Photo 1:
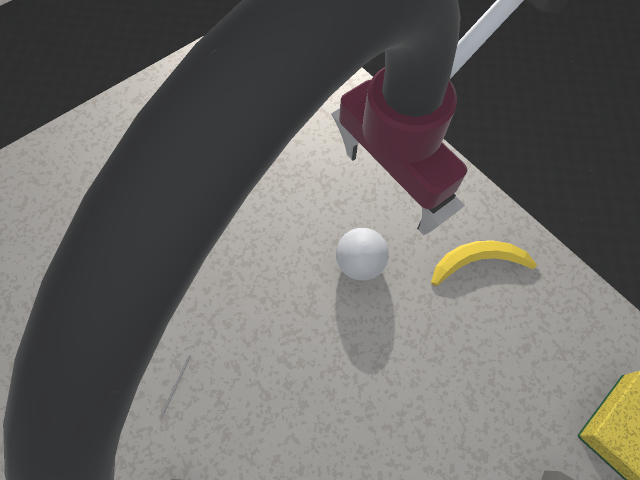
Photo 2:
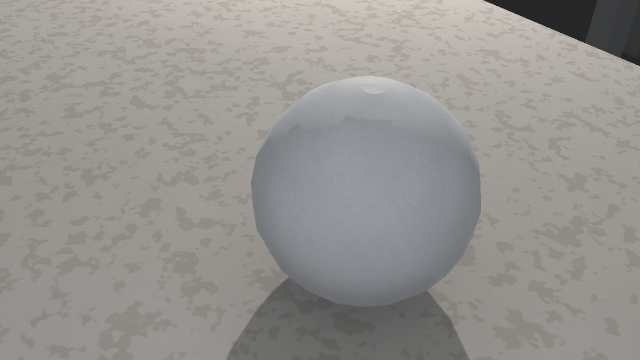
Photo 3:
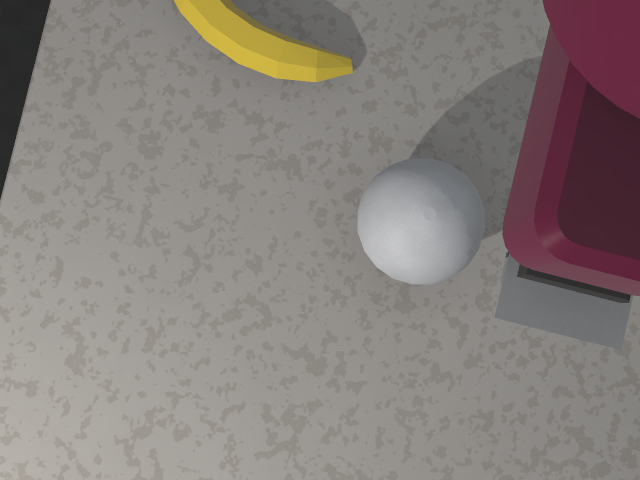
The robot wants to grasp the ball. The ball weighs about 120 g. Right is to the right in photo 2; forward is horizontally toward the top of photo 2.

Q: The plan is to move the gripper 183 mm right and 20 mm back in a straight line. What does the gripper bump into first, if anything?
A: Nothing
